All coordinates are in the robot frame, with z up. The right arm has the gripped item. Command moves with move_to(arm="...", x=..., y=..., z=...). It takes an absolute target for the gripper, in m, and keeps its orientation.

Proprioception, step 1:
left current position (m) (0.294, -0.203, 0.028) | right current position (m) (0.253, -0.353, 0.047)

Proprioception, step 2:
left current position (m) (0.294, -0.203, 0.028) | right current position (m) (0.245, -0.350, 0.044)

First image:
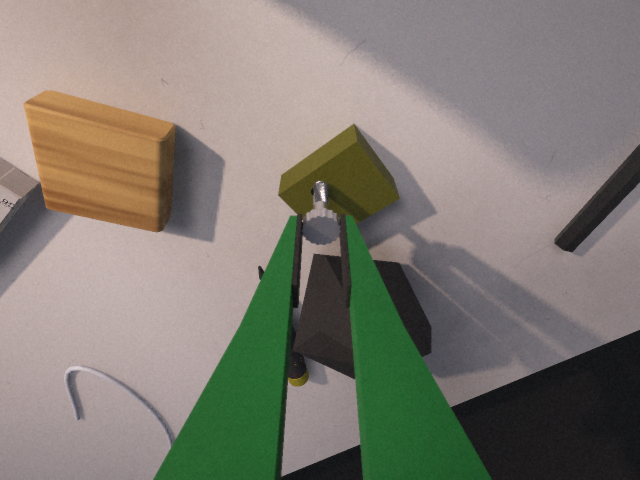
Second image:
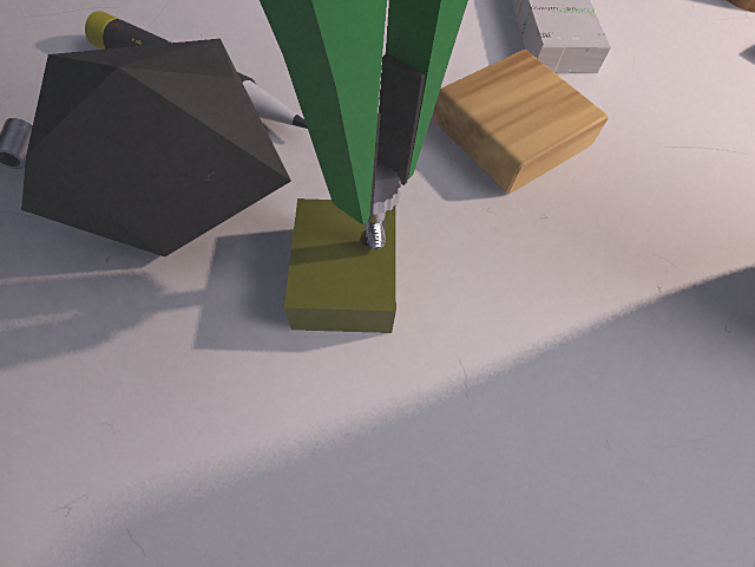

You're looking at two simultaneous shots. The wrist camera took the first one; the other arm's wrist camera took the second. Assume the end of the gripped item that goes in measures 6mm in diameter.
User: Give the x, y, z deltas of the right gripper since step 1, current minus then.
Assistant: (-0.008, 0.003, -0.003)
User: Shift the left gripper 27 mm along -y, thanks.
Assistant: move_to(arm="left", x=0.294, y=-0.230, z=0.028)
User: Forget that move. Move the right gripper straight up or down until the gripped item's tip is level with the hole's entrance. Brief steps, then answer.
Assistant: Now at (0.245, -0.350, 0.044)
Move by (0.000, 0.000, -0.002)
x: 0.245 + 0.000 = 0.245
y: -0.350 + 0.000 = -0.350
z: 0.044 - 0.002 = 0.042
=> move_to(arm="right", x=0.245, y=-0.350, z=0.042)
